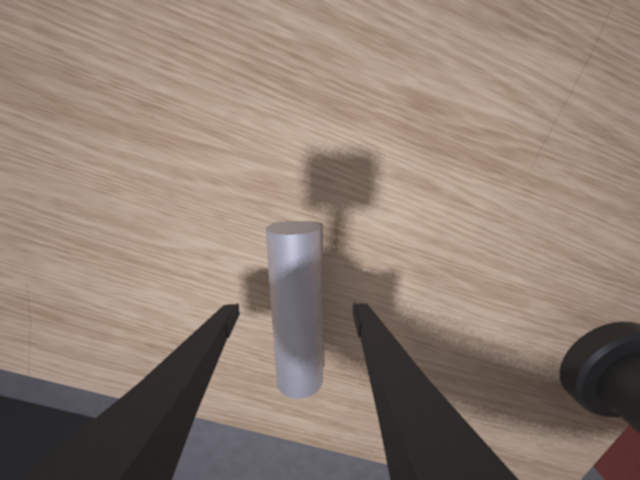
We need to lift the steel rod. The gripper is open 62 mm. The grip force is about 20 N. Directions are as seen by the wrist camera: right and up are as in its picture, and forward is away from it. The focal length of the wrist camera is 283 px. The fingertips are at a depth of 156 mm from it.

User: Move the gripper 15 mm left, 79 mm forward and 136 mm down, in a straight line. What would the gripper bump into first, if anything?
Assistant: Nothing

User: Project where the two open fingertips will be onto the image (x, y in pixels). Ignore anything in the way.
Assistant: (248, 449) and (323, 448)

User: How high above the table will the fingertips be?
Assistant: 38 mm
